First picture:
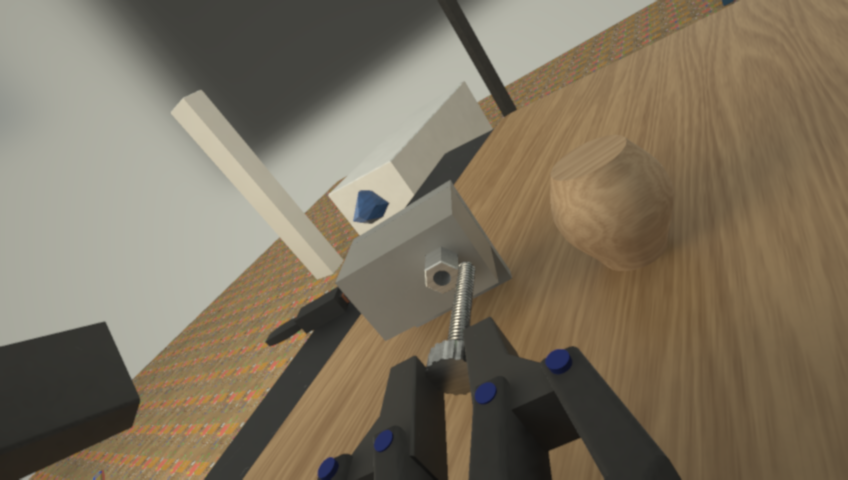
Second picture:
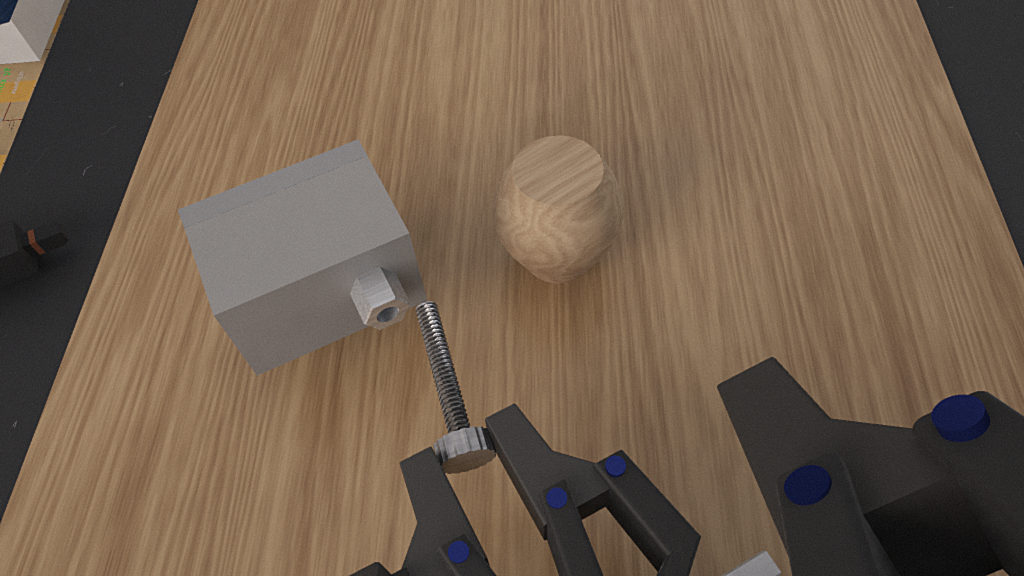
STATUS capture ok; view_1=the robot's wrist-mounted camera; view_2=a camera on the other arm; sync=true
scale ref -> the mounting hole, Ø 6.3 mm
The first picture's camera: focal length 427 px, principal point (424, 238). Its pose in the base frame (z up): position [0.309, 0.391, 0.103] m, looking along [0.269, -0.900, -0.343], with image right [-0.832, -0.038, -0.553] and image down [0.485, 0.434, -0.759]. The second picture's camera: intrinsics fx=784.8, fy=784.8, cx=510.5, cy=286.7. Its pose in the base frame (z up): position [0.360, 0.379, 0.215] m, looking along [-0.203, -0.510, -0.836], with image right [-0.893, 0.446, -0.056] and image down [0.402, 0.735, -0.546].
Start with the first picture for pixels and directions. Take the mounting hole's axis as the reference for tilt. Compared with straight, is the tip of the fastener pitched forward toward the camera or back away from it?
The tip is pitched forward toward the camera.
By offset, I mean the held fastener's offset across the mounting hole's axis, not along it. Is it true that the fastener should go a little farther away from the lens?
Yes
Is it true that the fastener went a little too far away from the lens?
No
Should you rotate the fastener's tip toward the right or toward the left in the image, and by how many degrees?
Toward the left, 7°
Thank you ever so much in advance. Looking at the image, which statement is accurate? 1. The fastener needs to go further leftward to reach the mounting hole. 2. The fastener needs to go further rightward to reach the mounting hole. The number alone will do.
1
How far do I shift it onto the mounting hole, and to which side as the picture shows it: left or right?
9 mm to the left
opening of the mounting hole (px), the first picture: (442, 278)
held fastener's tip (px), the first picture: (466, 268)
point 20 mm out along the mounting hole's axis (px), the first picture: (441, 312)
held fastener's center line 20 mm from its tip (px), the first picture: (461, 310)
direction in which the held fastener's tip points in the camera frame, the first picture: [0.16, -0.56, 0.81]
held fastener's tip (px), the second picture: (426, 306)
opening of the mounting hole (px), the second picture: (387, 314)
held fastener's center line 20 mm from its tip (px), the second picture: (443, 372)
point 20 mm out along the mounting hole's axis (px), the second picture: (416, 374)
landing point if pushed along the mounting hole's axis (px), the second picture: (422, 299)
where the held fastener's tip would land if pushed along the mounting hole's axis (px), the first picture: (466, 264)
